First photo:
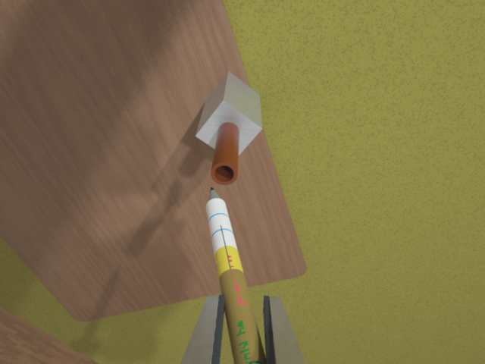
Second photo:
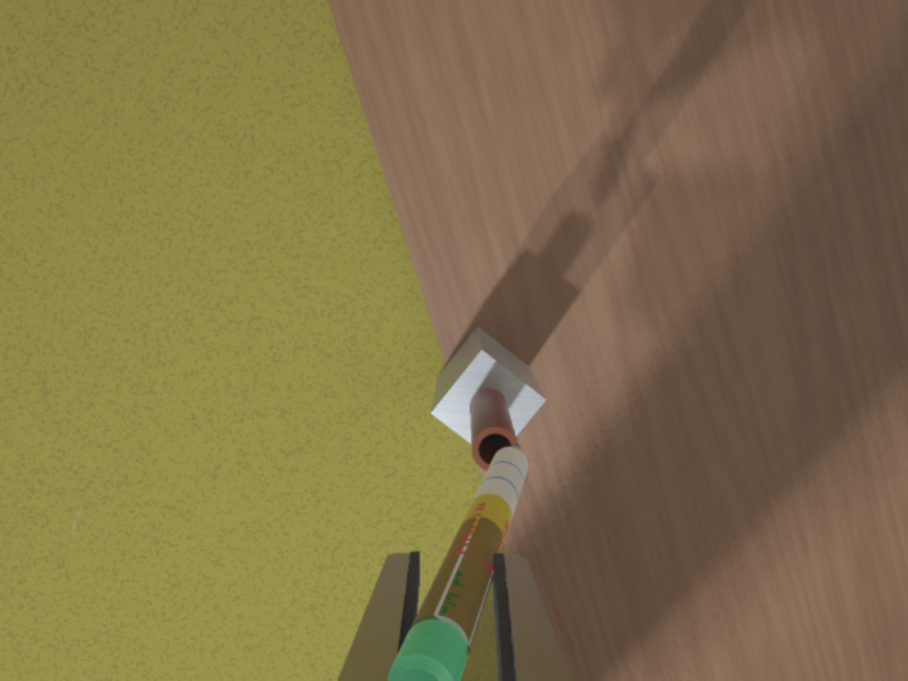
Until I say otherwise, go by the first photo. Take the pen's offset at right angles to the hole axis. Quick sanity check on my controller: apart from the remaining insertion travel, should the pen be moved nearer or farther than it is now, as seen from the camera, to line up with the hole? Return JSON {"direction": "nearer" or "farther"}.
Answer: {"direction": "nearer"}

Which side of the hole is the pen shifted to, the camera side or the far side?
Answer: The far side, 4 mm.

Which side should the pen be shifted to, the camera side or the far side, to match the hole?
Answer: The camera side, 4 mm.

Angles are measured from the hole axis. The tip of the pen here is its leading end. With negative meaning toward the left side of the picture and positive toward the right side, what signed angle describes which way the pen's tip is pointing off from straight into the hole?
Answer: -12°

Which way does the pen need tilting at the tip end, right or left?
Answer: Right

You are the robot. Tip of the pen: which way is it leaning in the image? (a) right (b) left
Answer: b

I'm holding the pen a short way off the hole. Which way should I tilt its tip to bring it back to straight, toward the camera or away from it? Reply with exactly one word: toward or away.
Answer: toward

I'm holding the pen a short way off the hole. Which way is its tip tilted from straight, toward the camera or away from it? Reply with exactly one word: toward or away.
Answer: away

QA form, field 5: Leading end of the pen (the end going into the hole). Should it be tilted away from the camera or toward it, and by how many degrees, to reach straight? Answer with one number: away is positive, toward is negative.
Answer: -2°

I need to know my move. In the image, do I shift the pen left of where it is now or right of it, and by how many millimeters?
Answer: Right of it, 5 mm

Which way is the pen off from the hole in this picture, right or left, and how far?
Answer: Left, 5 mm
